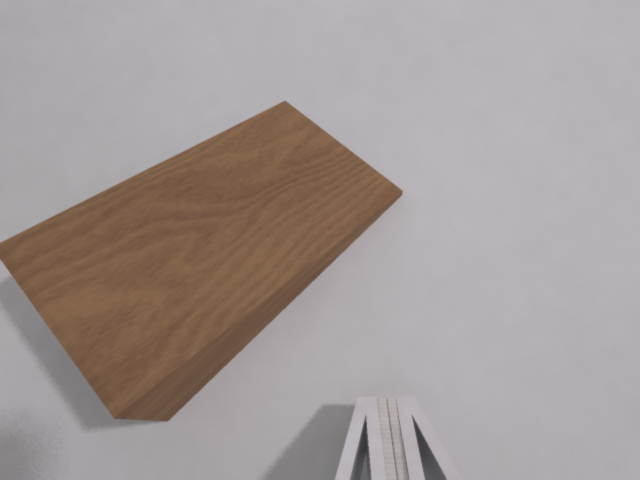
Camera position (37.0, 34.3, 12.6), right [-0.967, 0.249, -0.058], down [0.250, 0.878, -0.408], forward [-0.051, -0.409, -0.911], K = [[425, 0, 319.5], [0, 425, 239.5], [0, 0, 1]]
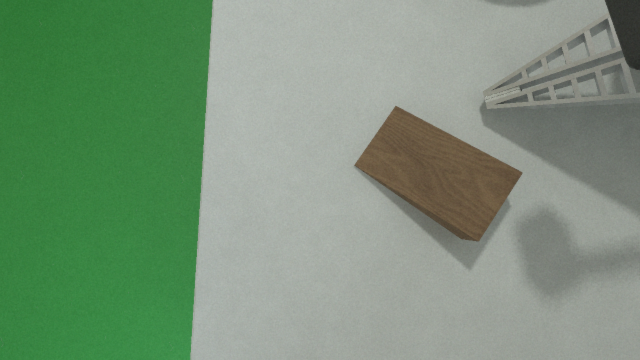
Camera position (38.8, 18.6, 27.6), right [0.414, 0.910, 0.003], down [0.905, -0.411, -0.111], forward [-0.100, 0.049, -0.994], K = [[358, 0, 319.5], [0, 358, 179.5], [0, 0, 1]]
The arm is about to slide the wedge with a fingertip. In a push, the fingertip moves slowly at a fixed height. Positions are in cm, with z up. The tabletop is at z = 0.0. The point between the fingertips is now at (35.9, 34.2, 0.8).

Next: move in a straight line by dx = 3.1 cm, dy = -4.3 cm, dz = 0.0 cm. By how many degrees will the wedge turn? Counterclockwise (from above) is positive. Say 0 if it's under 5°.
0
